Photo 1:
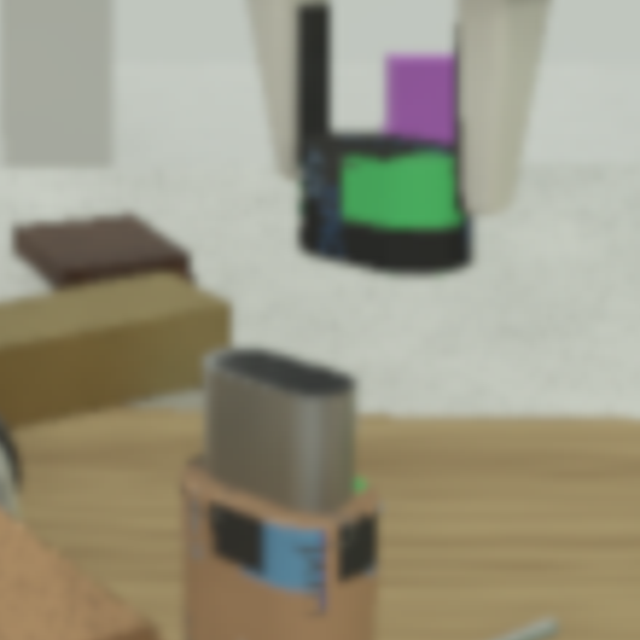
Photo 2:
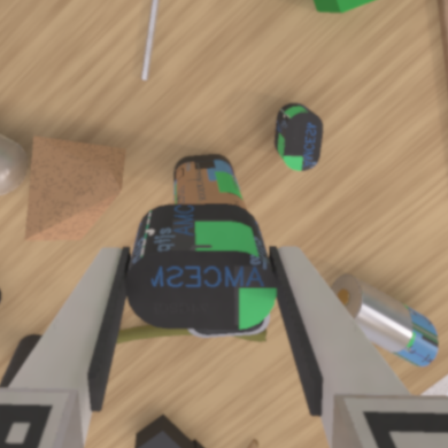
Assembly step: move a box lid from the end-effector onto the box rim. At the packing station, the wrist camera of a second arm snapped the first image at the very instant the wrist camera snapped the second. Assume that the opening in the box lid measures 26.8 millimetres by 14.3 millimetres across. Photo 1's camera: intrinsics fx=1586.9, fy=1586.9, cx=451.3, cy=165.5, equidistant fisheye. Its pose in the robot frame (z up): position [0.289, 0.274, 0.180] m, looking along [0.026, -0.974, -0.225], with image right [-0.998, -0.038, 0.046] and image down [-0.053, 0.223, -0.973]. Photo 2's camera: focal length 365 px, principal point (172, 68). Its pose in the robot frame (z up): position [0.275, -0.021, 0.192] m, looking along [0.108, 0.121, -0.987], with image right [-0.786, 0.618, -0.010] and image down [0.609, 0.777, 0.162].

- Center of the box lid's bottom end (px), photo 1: (384, 254)
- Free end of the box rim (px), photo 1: (279, 371)
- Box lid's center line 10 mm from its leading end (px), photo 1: (384, 194)
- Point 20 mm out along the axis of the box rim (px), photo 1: (281, 239)
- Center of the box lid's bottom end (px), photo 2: (198, 236)
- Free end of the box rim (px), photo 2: (227, 317)
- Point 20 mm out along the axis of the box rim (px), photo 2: (238, 387)
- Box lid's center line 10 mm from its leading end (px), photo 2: (199, 264)
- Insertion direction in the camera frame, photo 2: [0.01, -0.16, 0.99]
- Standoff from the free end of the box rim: 9.4 mm
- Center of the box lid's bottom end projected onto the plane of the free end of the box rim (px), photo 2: (196, 215)
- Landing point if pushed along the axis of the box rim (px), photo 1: (382, 309)
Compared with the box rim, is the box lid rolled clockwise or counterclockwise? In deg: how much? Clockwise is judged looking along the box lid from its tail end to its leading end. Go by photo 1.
Clockwise, 3 degrees
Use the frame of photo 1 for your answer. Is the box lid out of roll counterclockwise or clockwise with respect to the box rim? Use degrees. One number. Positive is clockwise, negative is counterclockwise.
3
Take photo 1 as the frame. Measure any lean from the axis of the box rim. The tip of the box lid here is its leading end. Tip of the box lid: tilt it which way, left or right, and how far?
2° to the left
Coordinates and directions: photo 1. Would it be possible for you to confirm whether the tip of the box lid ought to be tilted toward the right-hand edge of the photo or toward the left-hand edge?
It ought to be tilted toward the left-hand edge.
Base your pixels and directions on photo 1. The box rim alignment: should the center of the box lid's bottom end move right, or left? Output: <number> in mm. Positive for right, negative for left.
-15.7
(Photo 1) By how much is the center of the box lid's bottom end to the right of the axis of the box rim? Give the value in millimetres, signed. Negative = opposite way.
15.7
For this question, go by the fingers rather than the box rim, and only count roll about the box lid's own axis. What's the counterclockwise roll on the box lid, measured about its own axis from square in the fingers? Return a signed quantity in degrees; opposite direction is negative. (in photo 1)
0
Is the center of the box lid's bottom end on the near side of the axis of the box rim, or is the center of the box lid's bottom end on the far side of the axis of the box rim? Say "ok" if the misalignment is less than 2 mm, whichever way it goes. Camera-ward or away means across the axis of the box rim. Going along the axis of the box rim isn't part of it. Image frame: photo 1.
Far side
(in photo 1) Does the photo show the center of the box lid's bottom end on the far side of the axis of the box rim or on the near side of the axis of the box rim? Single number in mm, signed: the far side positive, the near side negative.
29.9
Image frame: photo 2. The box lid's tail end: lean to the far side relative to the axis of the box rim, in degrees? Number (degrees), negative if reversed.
0
